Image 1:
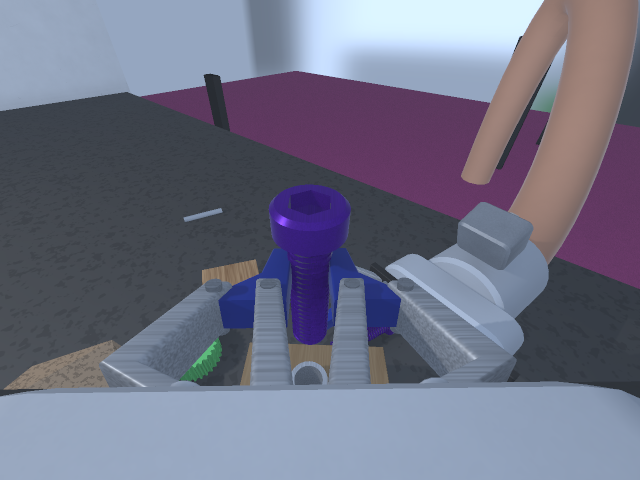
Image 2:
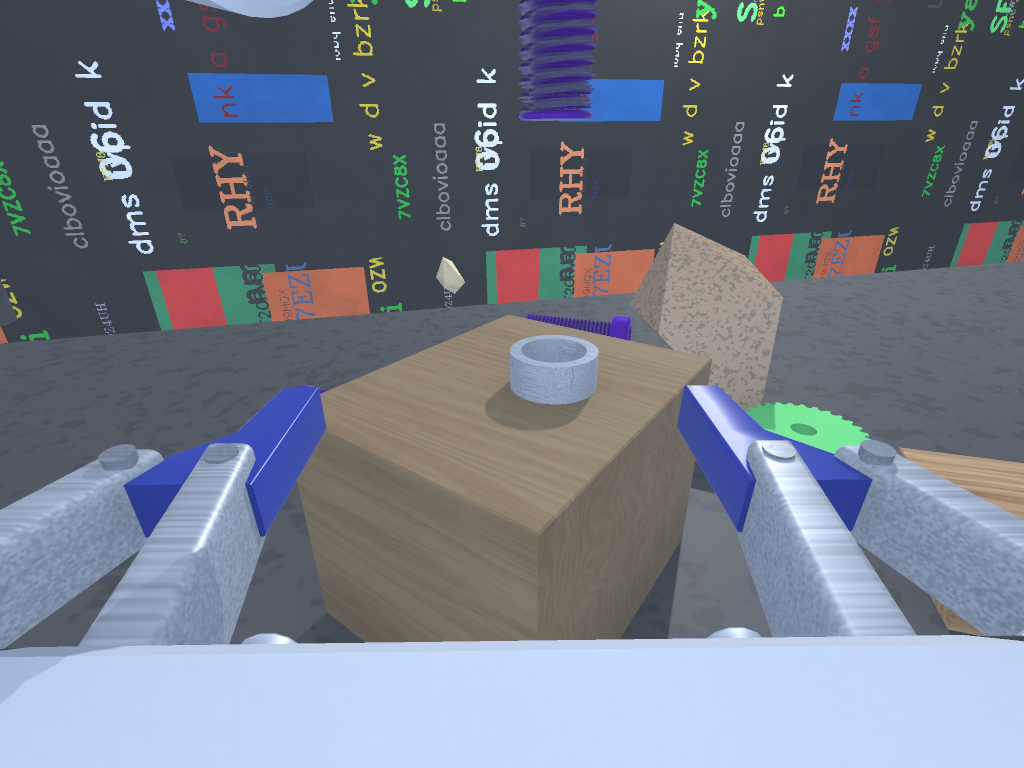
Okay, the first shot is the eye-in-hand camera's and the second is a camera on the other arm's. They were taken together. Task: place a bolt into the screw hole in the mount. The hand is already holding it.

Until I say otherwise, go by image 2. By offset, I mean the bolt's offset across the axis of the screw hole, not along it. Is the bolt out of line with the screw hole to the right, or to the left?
left
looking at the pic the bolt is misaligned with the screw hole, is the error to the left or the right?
to the left
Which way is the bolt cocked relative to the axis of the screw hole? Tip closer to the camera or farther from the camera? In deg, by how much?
0°
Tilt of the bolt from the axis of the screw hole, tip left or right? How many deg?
0°
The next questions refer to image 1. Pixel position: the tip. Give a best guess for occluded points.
(310,330)
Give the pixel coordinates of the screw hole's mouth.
(308,379)
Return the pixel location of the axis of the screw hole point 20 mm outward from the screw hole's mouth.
(308,362)
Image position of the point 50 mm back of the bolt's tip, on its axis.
(309,247)
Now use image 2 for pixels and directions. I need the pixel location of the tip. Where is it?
(555,119)
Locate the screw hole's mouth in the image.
(553,349)
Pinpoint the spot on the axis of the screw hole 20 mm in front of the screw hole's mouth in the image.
(556,270)
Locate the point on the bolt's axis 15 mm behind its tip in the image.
(557,33)
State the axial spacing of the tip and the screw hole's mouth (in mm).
51.9 mm
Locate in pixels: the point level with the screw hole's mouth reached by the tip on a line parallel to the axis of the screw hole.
(550,350)
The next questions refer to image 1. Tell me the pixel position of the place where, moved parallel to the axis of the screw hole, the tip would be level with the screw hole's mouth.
(310,380)
